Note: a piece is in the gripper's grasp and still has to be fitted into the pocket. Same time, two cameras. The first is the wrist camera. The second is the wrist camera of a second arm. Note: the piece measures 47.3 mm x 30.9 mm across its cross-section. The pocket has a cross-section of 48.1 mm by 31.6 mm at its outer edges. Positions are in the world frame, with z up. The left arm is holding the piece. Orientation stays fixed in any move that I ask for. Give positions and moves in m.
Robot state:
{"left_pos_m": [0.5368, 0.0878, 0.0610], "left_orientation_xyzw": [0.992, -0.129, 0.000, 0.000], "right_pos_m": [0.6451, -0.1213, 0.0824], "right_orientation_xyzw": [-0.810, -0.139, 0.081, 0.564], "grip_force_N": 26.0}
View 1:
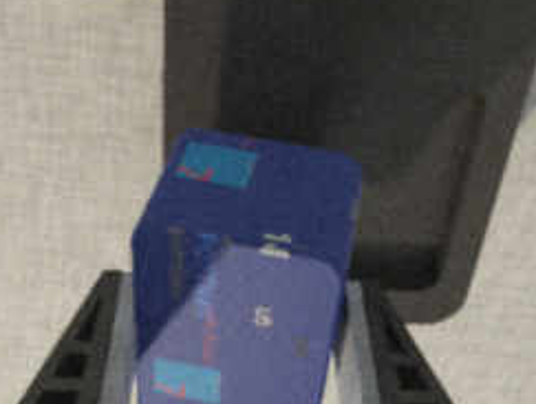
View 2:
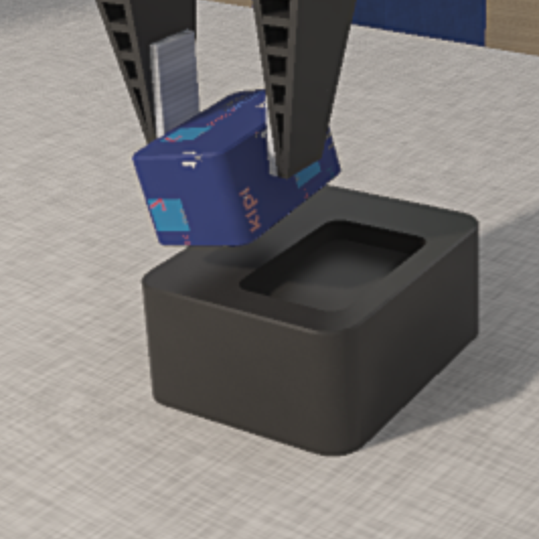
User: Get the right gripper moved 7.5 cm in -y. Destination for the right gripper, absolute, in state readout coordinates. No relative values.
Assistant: [0.6451, -0.1963, 0.0824]
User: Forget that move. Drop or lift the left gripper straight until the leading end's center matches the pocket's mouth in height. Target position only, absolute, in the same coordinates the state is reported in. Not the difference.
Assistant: [0.5368, 0.0878, 0.0485]
